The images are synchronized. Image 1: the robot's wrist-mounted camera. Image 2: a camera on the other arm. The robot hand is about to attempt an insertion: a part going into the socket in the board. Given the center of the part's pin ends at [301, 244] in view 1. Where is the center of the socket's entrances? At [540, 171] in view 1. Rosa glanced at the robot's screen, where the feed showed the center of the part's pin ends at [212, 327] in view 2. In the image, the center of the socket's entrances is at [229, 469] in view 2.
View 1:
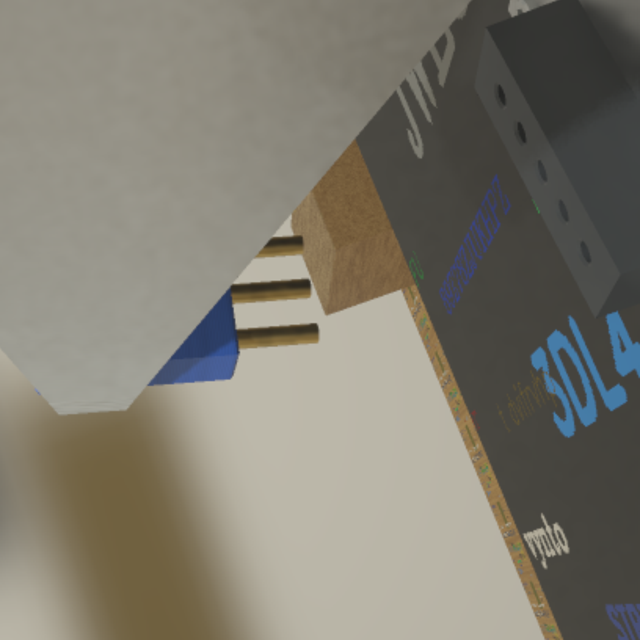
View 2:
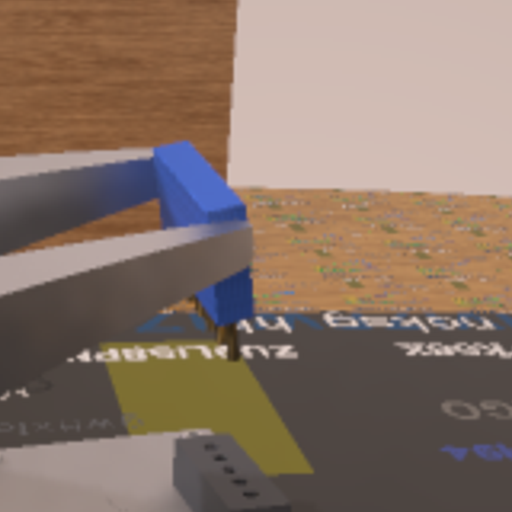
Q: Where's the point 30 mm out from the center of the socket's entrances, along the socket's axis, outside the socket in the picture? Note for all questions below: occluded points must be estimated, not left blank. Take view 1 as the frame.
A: [265, 270]
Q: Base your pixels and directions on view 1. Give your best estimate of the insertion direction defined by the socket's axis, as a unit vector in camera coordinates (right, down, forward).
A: [0.94, -0.33, -0.12]
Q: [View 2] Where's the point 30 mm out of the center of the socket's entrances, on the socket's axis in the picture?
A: [239, 305]
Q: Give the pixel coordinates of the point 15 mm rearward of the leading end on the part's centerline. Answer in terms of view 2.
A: [204, 249]
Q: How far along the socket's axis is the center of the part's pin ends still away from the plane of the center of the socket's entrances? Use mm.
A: 26 mm
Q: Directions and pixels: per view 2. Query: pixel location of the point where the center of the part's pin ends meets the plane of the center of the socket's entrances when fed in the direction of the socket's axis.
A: [205, 470]
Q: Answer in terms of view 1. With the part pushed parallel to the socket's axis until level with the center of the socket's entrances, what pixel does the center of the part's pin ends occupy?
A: [550, 154]
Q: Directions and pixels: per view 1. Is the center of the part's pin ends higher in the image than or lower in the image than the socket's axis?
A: Higher
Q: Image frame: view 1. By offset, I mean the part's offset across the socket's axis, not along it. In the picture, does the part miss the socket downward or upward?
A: It misses upward in the picture.
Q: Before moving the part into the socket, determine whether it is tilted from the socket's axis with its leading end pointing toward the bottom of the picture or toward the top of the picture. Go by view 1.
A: Down
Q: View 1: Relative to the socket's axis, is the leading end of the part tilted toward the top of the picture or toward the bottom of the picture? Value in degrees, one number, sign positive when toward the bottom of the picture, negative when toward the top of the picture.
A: 15.4
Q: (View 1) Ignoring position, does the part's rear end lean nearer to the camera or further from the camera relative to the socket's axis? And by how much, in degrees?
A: 6.0 degrees nearer
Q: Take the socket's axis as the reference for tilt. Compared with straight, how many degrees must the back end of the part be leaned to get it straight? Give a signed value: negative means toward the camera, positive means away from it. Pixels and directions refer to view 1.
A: +6.0°
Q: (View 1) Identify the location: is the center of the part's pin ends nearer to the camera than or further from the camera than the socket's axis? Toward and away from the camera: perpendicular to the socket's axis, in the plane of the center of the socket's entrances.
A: Nearer
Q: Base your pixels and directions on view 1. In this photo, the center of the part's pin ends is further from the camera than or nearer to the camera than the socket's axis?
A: Nearer
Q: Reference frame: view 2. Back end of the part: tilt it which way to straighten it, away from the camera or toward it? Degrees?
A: Away from the camera, 14.9°
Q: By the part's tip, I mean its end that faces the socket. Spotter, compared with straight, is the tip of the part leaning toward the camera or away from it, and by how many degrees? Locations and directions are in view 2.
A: Away from the camera, 14.9°
